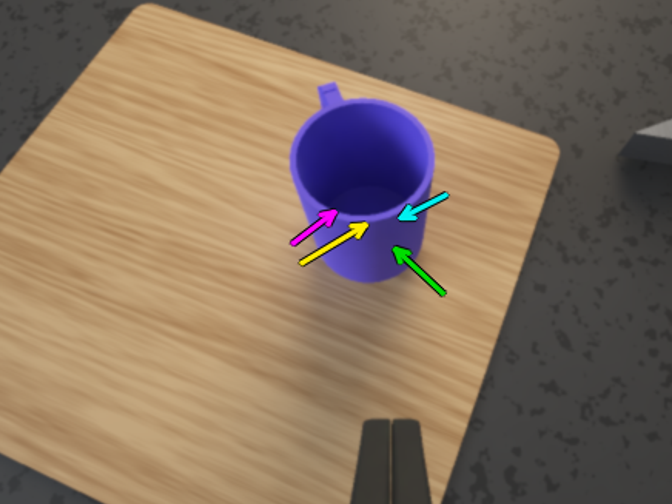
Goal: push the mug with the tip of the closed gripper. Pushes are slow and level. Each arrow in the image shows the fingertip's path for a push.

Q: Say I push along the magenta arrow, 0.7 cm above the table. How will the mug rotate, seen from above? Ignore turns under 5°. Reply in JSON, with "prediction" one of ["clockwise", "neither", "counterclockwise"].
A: {"prediction": "clockwise"}
